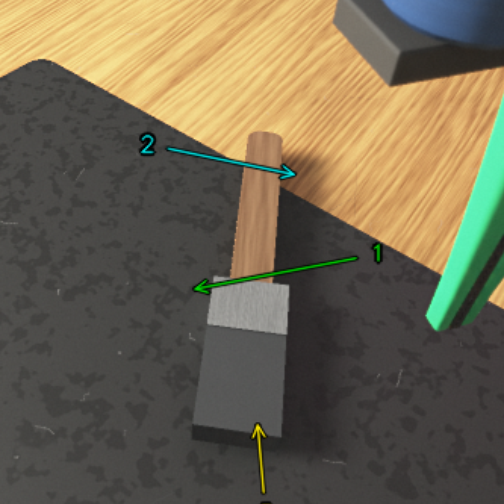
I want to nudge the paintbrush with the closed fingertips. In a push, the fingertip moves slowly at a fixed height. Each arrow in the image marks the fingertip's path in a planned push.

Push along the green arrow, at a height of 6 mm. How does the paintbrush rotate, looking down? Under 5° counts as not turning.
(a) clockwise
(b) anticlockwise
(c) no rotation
b
